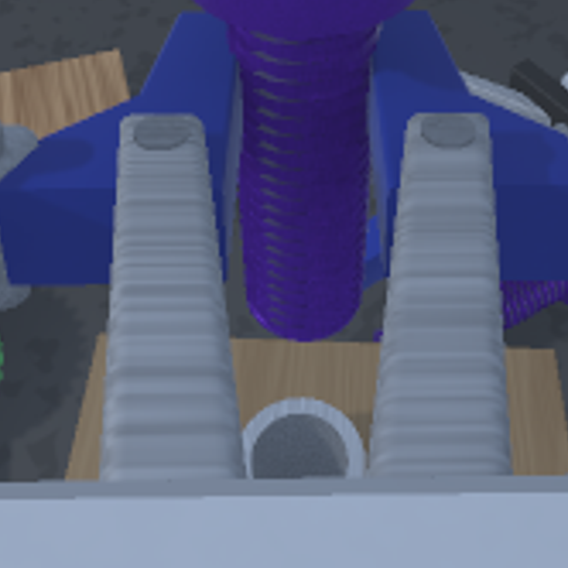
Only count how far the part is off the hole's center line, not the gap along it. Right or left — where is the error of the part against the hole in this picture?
Right
